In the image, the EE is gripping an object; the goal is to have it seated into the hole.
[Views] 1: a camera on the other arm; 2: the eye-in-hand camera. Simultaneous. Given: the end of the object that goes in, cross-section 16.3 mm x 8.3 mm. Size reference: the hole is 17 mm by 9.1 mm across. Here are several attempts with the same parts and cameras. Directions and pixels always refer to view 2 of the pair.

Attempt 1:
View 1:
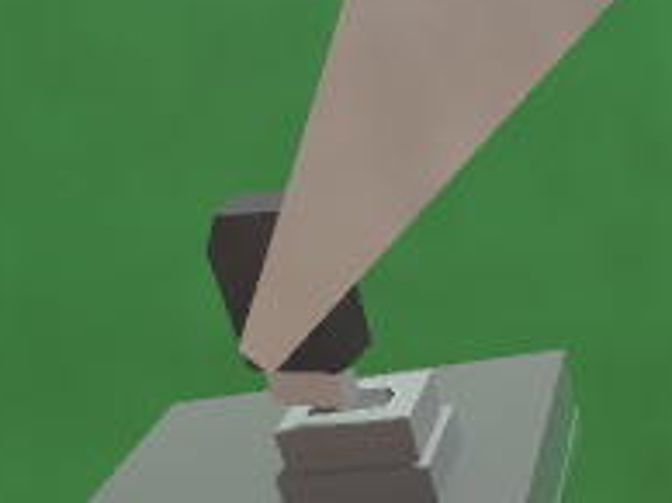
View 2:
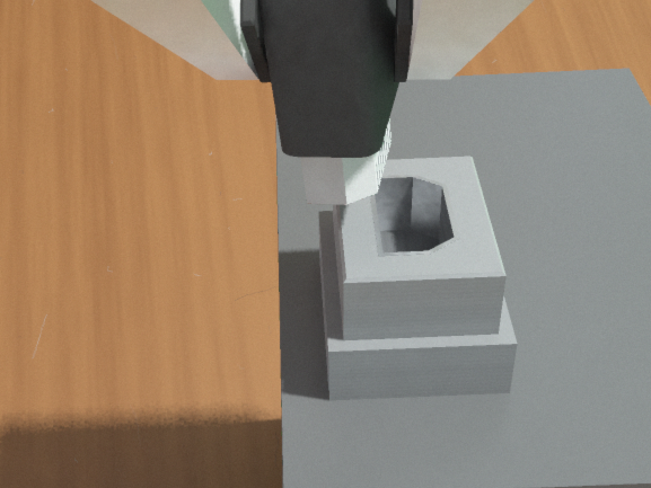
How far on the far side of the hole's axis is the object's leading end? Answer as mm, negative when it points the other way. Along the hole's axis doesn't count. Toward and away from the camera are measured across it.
2
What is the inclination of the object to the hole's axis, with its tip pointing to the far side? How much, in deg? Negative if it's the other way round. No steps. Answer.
3

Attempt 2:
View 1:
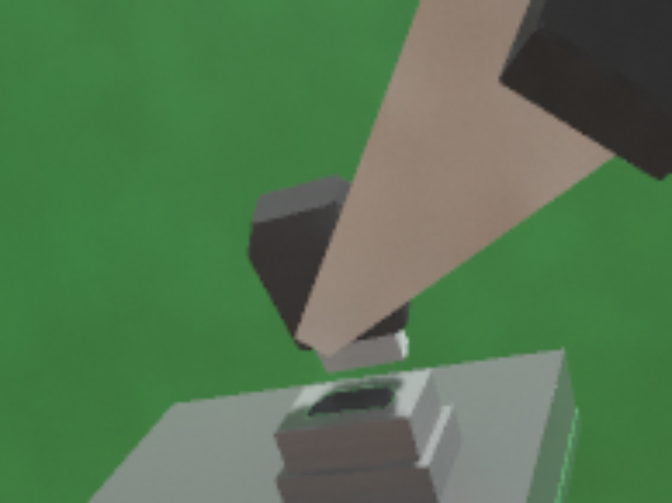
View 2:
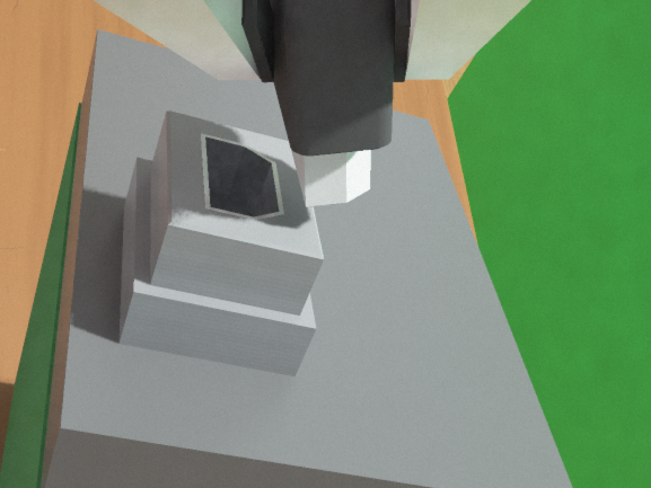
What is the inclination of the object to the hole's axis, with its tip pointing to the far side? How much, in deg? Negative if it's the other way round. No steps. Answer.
6

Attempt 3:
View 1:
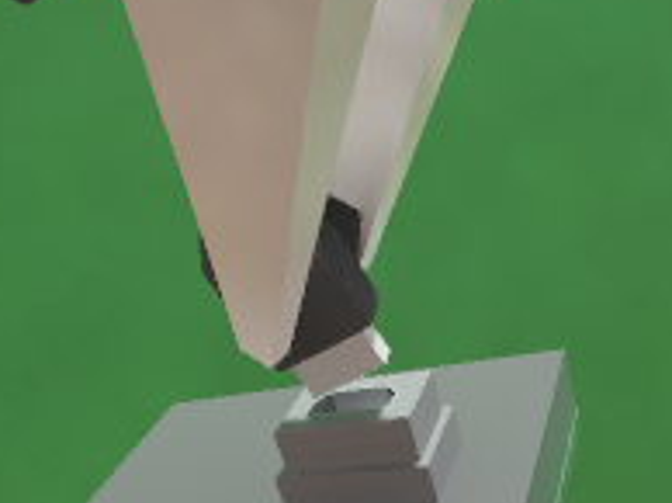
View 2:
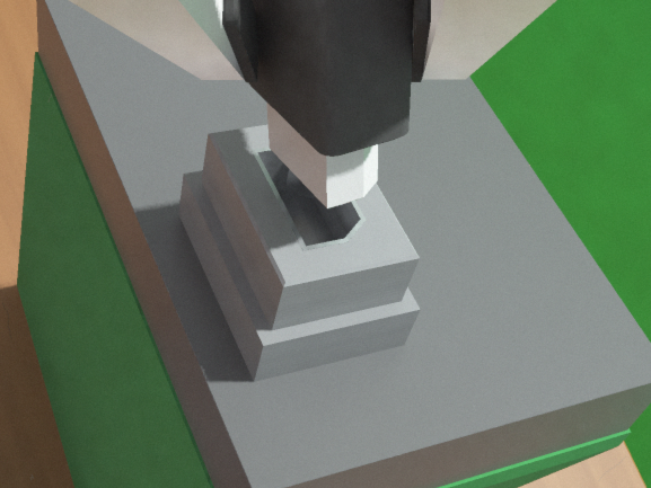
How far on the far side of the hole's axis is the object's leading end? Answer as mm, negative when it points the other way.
-2
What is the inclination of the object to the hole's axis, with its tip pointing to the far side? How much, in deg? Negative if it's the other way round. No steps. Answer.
-11
